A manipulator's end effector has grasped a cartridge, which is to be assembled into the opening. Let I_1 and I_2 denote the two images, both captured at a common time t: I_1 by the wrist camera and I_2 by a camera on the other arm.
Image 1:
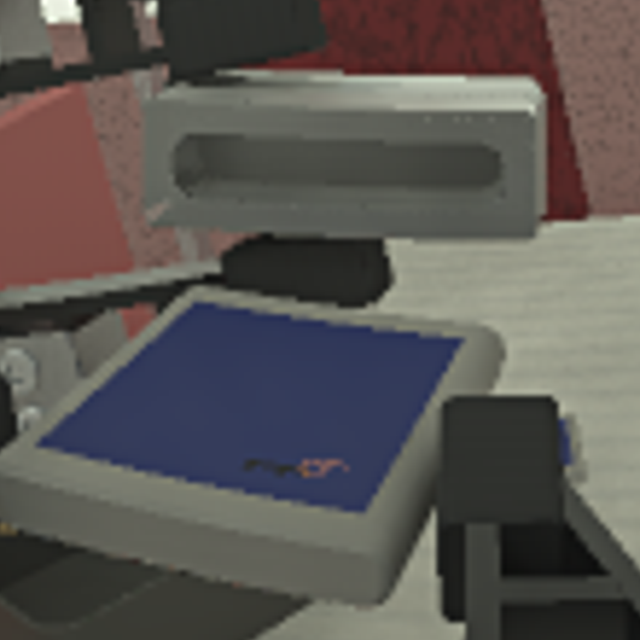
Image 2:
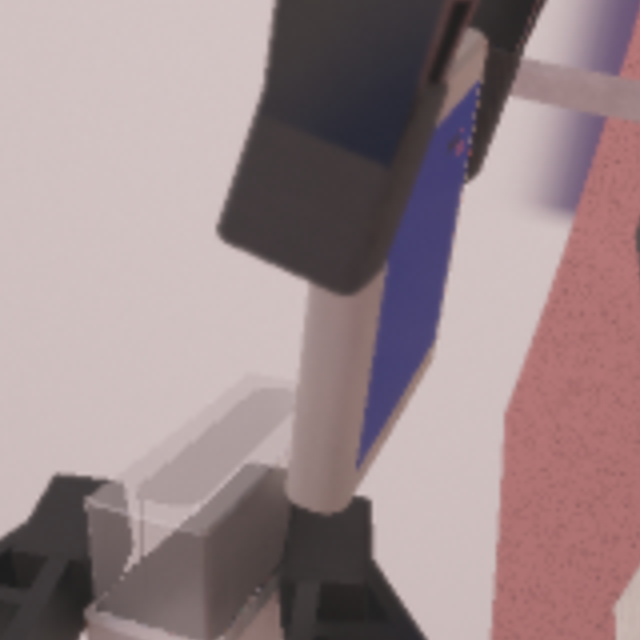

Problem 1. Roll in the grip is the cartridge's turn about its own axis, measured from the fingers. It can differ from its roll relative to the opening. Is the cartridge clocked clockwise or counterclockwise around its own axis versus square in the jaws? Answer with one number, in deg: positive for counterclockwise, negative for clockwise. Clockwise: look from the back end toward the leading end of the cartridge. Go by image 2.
-2
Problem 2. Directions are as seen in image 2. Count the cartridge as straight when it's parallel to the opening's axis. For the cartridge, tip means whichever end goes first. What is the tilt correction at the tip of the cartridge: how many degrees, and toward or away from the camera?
14° toward the camera
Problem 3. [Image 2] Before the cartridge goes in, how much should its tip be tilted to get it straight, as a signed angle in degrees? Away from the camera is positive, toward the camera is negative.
-14°
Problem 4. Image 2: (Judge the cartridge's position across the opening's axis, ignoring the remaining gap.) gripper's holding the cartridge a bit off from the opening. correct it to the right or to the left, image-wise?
to the left
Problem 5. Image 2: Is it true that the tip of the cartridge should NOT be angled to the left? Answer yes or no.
yes
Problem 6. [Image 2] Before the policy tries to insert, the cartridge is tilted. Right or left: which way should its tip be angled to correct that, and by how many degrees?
Right, 4 degrees
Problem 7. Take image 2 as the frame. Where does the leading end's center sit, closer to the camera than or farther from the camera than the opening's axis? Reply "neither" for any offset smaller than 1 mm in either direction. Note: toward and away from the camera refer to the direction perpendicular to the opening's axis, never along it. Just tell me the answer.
Closer
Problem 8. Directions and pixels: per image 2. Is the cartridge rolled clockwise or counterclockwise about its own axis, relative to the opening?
Clockwise
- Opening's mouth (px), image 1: [336, 173]
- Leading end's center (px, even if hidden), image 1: [340, 332]
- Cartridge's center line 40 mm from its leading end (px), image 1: [208, 496]
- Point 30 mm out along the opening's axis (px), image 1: [303, 220]
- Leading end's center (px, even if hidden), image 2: [367, 421]
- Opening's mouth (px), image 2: [230, 439]
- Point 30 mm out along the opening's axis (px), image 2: [230, 228]
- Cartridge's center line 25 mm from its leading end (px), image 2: [392, 256]
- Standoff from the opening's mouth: 5.9 mm
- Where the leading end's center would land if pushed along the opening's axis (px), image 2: [365, 461]
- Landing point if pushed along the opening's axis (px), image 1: [345, 319]
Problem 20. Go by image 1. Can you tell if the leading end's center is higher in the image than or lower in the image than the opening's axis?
Lower
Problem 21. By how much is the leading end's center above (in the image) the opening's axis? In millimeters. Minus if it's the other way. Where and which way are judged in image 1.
-18.3
